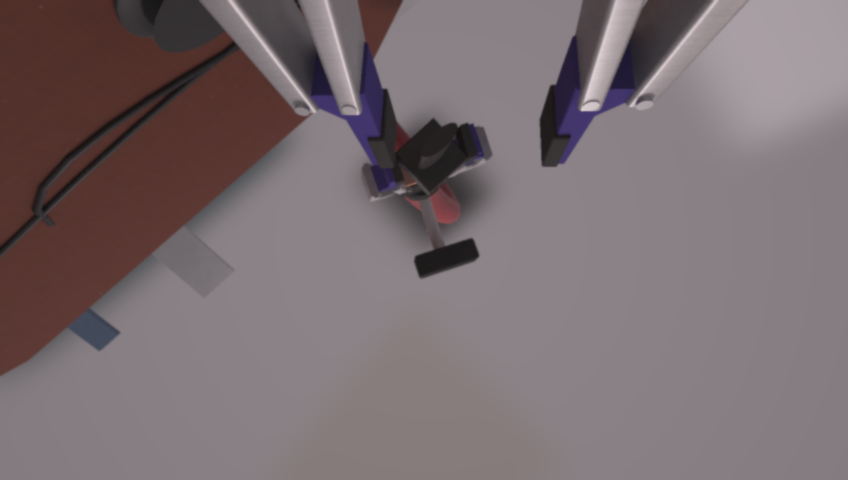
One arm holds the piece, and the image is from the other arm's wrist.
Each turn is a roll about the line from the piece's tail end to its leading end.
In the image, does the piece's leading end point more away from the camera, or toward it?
toward
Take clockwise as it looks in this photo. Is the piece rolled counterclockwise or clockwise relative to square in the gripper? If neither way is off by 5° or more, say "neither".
counterclockwise
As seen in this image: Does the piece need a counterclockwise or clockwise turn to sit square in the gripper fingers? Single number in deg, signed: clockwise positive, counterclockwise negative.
24
